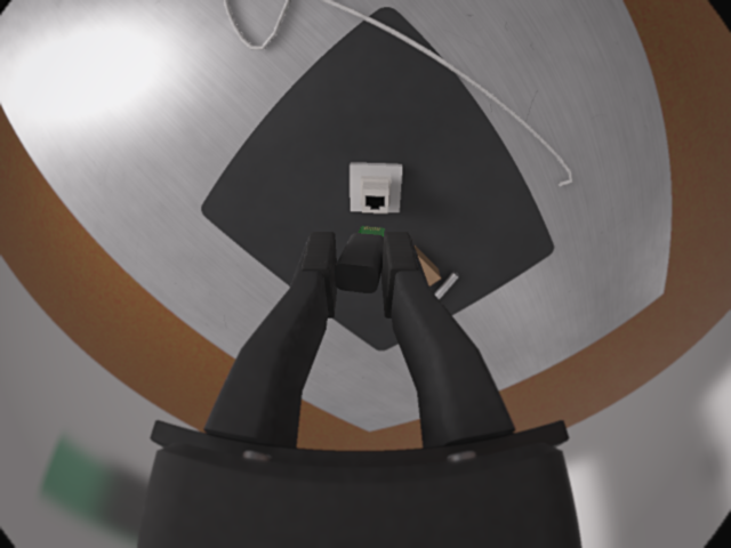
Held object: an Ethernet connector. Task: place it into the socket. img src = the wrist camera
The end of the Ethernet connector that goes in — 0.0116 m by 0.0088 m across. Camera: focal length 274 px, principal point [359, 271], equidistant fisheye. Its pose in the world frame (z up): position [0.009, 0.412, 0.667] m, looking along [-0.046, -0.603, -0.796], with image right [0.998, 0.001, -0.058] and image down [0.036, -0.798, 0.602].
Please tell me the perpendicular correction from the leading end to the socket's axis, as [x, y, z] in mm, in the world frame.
[1.0, 0.0, 0.0]

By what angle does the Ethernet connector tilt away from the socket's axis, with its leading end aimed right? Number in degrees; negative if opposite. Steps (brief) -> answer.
Leading end at [372, 232]
30 mm back along its center line: [362, 260]
If it were straight, that would be at [371, 267]
The difference has a component of 9.0 px left
At about 2.4 px/mm, that's 9.0 / 2.4 = 3.8 mm
Its tail end leans asin(3.8 / 30) = 7° that way, so its leading end points right
So: 7

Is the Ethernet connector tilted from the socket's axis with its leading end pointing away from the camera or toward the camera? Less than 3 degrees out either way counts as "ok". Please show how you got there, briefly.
Leading end at [372, 232]
30 mm back along its center line: [362, 260]
If it were straight, that would be at [371, 267]
The difference has a component of 6.0 px toward the camera
At about 1.95 px/mm, that's 6.0 / 1.95 = 3.1 mm
Its tail end leans asin(3.1 / 30) = 6° that way, so its leading end points away from the camera
So: away

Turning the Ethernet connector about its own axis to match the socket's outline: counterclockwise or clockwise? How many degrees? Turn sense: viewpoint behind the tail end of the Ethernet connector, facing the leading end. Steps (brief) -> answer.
Across its leading end, its midline runs from [361, 231] to [383, 233]
Matched to the socket, that would run from [361, 231] to [383, 233]
So it's rolled about 0°
So: 0 degrees

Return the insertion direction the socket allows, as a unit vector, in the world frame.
[0.00, 0.00, -1.00]
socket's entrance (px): [375, 201]
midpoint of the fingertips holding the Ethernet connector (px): [359, 257]
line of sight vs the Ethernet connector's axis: 24 degrees
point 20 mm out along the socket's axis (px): [374, 214]
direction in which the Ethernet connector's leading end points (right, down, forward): [0.18, -0.51, 0.84]
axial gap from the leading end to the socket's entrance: 42.3 mm
